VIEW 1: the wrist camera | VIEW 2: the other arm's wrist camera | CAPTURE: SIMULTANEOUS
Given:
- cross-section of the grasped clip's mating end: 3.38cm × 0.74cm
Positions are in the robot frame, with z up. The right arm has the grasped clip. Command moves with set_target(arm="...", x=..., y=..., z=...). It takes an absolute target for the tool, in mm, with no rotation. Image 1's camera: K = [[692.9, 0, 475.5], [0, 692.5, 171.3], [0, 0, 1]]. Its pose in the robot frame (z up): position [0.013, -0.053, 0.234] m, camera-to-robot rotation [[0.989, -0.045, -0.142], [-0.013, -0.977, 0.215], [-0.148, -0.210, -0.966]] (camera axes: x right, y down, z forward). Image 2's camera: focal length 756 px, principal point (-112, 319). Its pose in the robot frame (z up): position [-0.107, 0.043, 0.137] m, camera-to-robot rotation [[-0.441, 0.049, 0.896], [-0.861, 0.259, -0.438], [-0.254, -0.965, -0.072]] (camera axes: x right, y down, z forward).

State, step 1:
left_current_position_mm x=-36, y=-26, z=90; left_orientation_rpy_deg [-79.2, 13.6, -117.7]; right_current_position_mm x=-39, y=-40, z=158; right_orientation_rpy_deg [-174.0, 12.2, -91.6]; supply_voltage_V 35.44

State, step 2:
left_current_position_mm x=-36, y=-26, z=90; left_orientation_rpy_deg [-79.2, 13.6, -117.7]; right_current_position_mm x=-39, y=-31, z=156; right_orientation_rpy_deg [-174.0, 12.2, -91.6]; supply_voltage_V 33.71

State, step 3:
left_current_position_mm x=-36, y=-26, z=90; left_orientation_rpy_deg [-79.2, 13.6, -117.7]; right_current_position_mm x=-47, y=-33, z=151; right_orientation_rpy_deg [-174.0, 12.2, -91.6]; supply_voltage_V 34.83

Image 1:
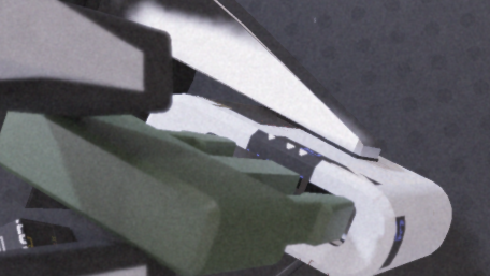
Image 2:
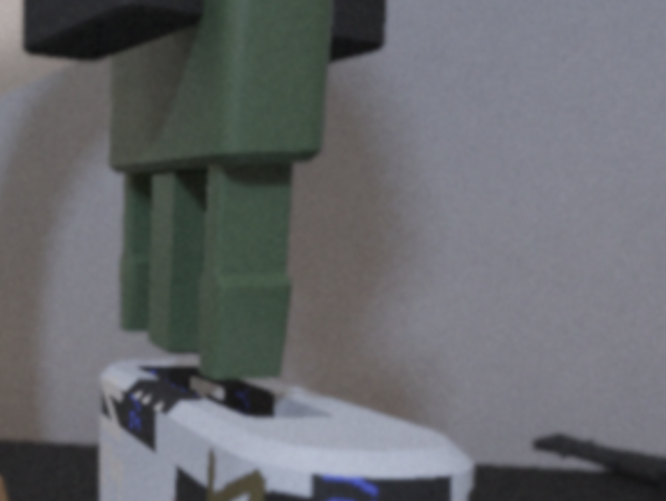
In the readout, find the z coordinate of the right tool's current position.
151
